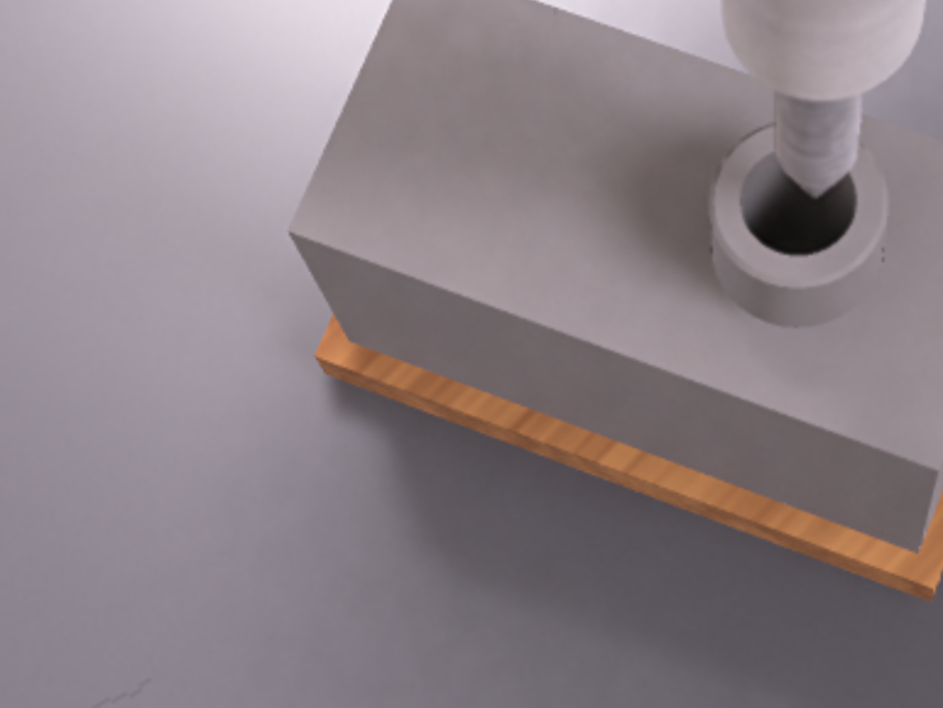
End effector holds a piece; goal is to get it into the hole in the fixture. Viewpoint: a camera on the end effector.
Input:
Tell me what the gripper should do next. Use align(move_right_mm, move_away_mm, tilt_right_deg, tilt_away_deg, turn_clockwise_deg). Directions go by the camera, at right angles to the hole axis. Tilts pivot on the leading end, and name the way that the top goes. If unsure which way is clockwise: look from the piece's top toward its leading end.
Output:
align(-1.2, 0.8, 0, 0, 0)

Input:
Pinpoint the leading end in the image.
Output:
(815, 191)

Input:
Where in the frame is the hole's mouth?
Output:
(798, 200)

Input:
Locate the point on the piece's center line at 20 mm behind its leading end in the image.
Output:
(819, 74)

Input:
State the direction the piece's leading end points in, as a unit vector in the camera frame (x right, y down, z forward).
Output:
[0.06, 0.23, 0.97]

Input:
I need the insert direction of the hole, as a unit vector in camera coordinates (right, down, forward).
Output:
[0.06, 0.23, 0.97]

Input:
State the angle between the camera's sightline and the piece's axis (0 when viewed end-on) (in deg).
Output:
21.2

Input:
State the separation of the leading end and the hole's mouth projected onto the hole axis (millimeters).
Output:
3.9

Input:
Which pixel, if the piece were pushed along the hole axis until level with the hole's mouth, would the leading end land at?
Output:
(814, 212)
